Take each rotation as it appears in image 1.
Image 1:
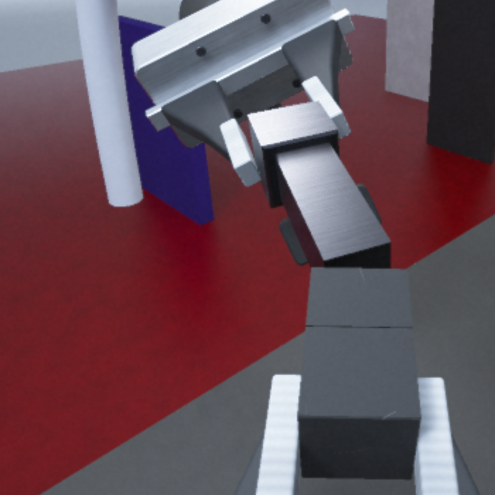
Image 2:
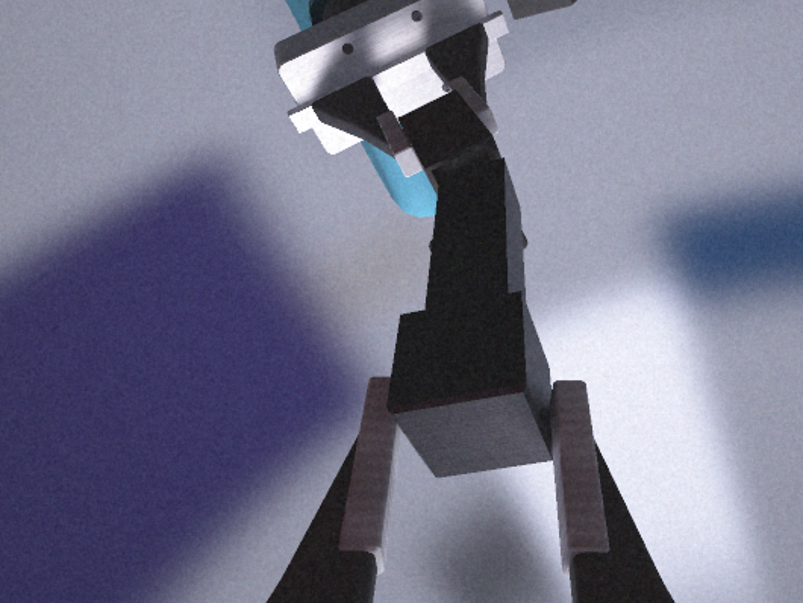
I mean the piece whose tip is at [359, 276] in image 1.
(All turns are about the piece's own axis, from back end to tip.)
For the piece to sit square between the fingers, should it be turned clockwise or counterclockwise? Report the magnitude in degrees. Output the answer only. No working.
Counterclockwise, 18 degrees

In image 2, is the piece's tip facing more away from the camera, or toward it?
Away
